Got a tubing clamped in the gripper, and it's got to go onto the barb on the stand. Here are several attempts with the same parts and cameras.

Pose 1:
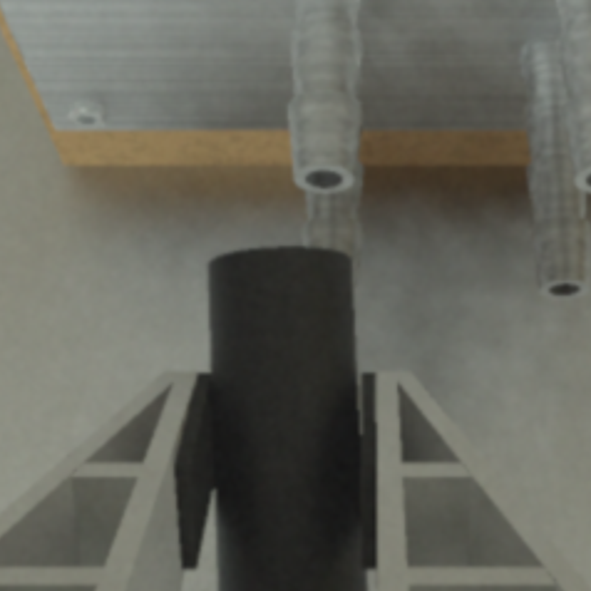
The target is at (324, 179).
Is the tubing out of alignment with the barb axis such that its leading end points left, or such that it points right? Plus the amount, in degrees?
Left, 4°
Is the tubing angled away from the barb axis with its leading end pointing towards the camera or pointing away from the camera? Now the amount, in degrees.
Towards, 14°
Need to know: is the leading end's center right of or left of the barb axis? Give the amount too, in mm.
Left, 4 mm
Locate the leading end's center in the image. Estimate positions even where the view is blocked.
(279, 260)

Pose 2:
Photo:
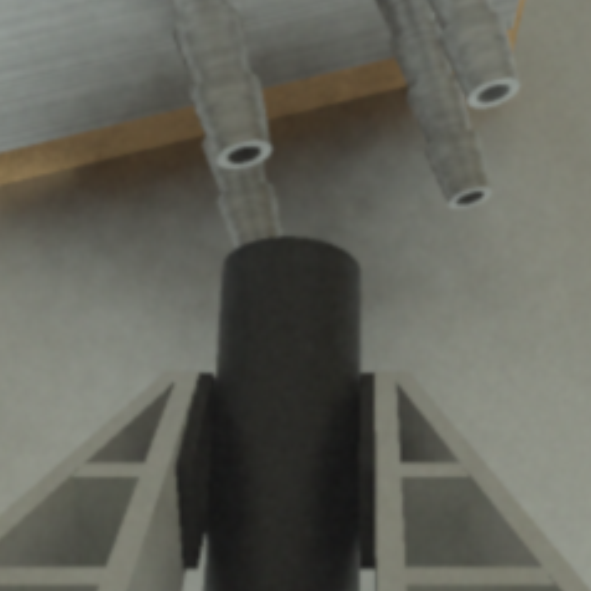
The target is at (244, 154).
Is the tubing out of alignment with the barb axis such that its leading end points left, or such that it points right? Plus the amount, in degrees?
Right, 15°
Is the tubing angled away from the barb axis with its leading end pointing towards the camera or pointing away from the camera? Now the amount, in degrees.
Away, 8°
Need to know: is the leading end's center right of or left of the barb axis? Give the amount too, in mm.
Right, 1 mm
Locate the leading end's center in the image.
(291, 268)

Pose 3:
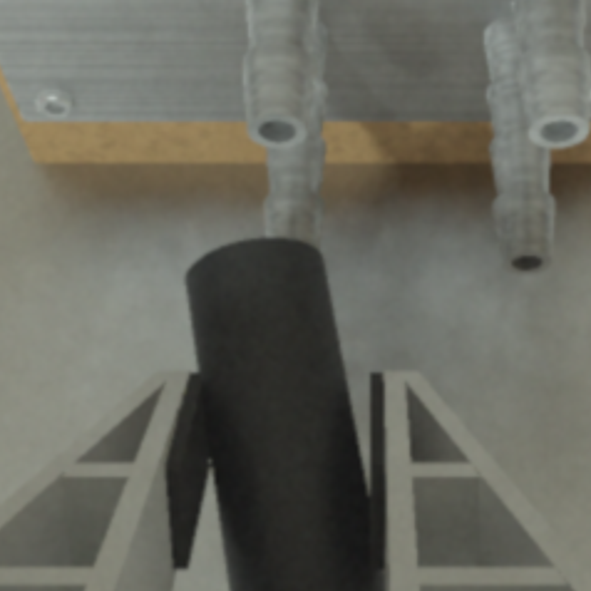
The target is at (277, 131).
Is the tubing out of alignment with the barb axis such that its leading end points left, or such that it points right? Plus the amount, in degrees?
Left, 11°
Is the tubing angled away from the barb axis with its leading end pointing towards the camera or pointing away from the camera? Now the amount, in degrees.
Towards, 2°
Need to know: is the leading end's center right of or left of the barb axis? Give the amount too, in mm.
Left, 2 mm
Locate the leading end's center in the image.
(254, 268)

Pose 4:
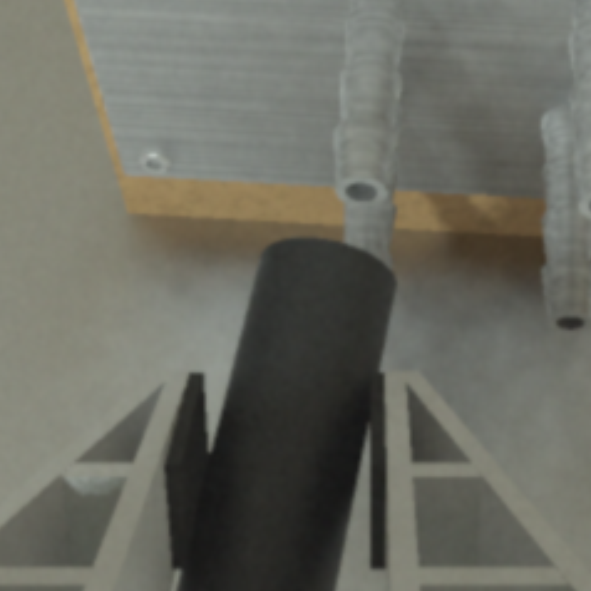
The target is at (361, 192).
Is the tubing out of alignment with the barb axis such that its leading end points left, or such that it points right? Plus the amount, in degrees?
Right, 7°
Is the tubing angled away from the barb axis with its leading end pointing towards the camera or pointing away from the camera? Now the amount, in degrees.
Towards, 5°
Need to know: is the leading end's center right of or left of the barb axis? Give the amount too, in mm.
Left, 2 mm
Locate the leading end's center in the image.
(329, 269)

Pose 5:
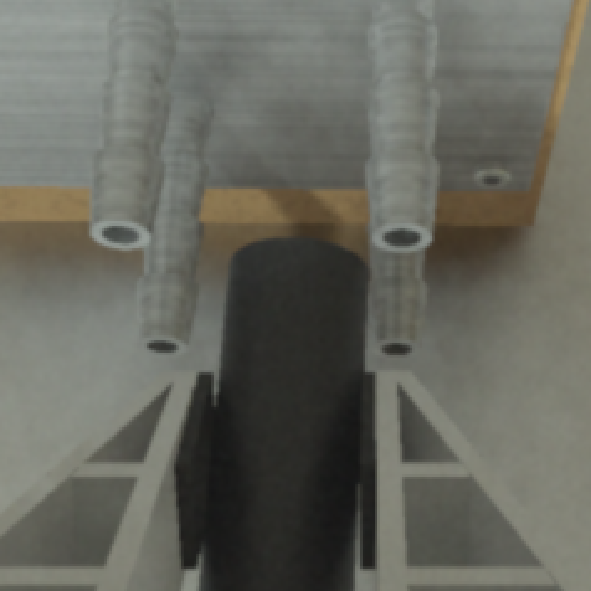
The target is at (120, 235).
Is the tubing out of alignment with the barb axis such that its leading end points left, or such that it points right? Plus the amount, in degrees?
Right, 1°
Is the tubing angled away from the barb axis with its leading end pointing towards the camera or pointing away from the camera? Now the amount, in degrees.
Towards, 2°
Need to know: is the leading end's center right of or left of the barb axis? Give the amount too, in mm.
Right, 16 mm
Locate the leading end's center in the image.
(299, 266)

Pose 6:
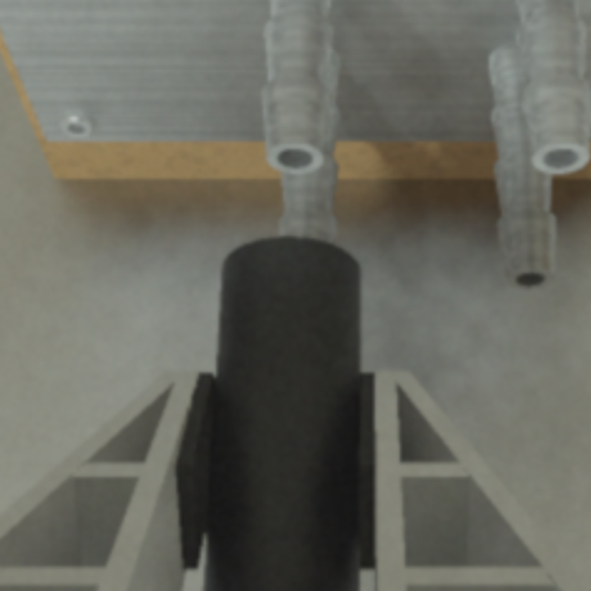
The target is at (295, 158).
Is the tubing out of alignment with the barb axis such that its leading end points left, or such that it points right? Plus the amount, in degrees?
0°
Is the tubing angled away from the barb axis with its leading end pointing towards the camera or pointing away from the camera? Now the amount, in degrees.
0°
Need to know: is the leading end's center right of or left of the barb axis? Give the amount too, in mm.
0 mm
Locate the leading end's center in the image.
(291, 268)

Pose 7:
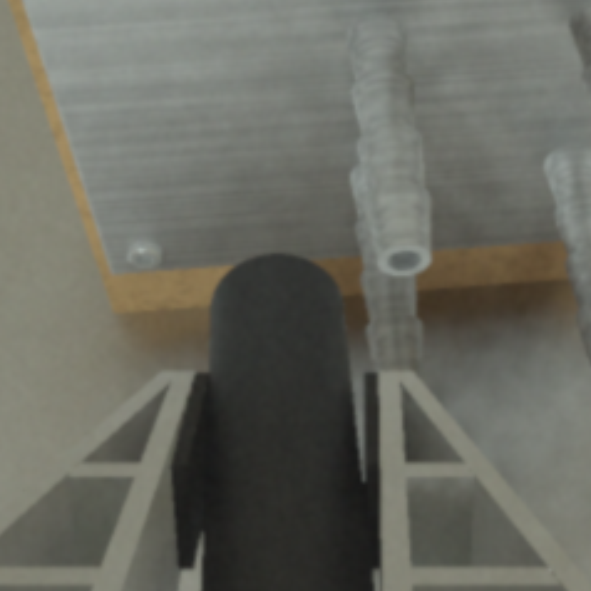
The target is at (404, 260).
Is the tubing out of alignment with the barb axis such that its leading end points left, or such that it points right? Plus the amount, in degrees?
Left, 1°
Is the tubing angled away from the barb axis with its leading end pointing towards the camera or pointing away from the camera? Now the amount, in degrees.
Away, 22°
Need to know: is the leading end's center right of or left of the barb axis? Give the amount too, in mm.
Left, 12 mm
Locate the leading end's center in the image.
(277, 306)

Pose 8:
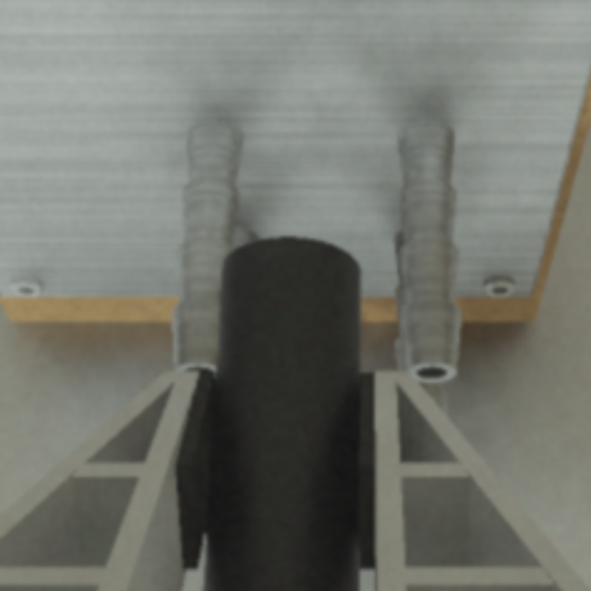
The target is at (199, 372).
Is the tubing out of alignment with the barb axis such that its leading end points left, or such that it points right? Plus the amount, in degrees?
0°
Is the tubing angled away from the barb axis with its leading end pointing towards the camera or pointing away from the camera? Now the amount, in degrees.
0°
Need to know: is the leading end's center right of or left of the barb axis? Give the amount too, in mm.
Right, 8 mm
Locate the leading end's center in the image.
(291, 268)
